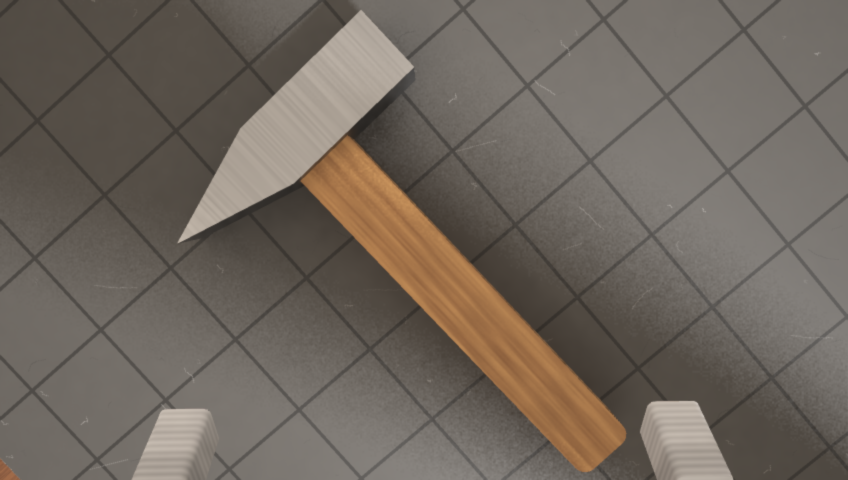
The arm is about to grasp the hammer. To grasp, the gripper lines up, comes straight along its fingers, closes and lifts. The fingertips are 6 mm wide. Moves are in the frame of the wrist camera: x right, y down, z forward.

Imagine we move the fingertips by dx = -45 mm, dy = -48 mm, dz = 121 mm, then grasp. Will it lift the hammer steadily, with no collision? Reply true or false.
false

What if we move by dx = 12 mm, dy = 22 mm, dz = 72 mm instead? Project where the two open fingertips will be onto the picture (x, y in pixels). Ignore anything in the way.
[338, 424] and [596, 420]
